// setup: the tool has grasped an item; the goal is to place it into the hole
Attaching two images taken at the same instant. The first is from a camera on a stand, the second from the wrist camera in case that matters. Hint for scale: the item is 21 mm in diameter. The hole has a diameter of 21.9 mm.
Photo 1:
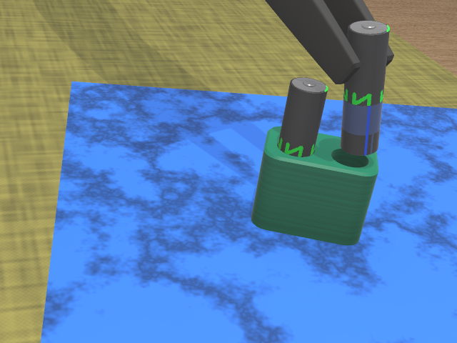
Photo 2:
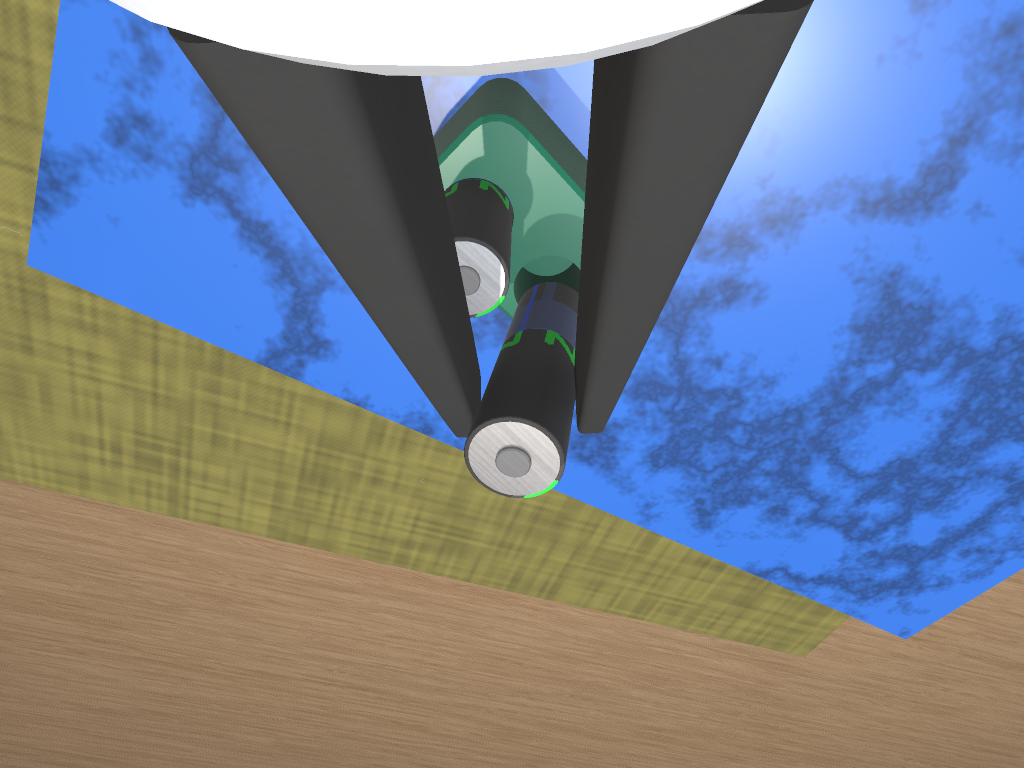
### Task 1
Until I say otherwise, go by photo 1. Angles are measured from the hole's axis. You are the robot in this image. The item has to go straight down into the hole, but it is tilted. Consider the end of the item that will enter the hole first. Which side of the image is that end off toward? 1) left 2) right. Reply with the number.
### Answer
2

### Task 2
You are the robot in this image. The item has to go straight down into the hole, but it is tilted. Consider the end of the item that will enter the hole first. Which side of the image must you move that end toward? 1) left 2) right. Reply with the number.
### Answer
1

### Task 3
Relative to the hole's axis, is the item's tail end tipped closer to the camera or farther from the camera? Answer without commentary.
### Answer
closer

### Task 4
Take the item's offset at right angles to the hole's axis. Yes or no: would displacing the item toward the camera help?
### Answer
No
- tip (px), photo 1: (359, 146)
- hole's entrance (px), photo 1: (349, 157)
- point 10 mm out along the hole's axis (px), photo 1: (353, 142)
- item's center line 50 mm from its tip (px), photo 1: (365, 63)
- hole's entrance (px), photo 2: (549, 288)
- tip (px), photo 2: (552, 314)
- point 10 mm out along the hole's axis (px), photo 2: (550, 304)
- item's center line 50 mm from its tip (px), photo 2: (527, 406)
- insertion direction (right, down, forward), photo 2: [0.01, -0.60, 0.80]
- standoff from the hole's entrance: 9.1 mm
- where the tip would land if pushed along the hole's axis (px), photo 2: (551, 300)
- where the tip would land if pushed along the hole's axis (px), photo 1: (355, 160)
